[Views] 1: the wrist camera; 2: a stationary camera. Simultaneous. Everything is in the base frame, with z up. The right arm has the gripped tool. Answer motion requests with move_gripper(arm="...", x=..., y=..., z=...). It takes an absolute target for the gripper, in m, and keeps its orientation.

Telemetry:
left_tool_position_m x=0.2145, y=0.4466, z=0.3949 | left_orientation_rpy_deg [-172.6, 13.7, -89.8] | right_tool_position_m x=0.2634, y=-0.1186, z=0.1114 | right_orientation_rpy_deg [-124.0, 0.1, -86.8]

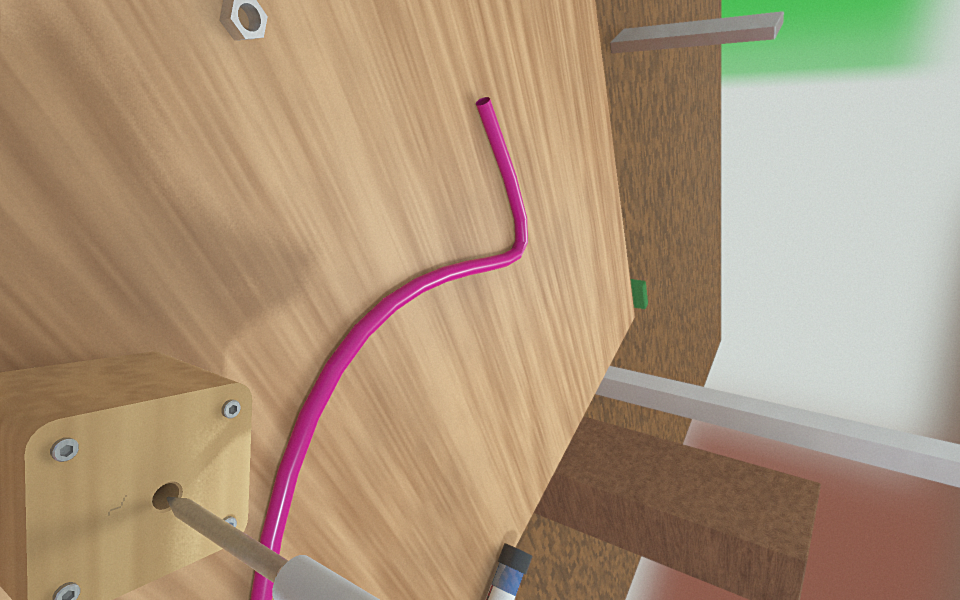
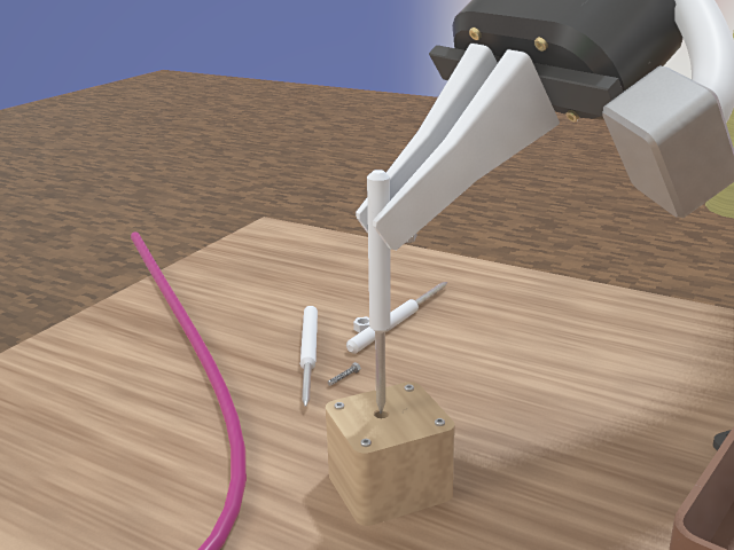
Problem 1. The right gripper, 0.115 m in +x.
move_gripper(arm="right", x=0.3784, y=-0.1186, z=0.1114)
